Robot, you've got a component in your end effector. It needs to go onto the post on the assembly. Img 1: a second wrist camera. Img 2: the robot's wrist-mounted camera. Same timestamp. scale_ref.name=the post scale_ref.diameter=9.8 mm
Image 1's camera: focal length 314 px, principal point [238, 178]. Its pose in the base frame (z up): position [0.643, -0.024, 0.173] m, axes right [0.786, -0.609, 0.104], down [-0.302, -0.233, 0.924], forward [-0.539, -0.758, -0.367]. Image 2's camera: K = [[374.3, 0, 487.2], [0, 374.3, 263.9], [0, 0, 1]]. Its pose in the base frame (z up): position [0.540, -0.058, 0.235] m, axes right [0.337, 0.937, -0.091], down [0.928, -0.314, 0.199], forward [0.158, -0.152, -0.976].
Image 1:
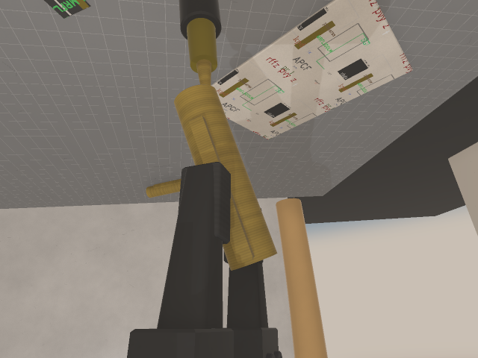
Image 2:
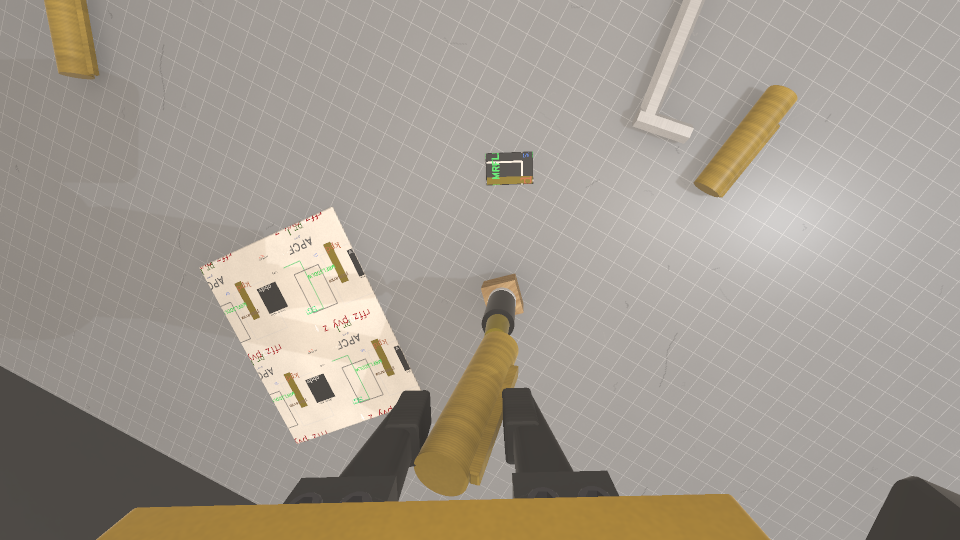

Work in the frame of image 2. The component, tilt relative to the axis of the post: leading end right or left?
Right
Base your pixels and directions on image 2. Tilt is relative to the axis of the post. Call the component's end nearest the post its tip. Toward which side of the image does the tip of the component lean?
Right
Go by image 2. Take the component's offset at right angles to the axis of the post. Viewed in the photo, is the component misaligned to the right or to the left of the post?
Right
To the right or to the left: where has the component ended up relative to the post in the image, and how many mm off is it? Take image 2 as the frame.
To the right, 2.2 mm
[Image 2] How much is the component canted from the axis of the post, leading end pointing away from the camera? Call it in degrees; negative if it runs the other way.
-12
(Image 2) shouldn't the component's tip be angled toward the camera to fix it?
no
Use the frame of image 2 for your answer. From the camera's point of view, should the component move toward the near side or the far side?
Toward the far side.
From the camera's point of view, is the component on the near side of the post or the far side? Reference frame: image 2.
The near side.
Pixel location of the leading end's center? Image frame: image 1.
[195, 97]
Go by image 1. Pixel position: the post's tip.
[205, 90]
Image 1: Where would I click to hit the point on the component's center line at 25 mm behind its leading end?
[222, 172]
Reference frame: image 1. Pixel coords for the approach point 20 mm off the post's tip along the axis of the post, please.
[210, 147]
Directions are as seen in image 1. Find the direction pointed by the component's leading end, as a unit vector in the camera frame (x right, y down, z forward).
[-0.34, -0.92, 0.21]
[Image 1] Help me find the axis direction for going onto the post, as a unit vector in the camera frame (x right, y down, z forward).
[-0.10, -0.92, 0.37]
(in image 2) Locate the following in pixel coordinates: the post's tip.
[493, 350]
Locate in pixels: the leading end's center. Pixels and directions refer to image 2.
[500, 347]
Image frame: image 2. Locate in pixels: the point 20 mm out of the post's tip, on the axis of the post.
[488, 377]
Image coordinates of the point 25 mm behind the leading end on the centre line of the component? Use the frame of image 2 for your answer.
[477, 396]
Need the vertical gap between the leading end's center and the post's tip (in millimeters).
3.4
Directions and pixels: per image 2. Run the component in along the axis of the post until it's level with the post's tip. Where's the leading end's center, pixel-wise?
[500, 343]
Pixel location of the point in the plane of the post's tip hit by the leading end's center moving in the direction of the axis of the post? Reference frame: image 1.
[194, 87]
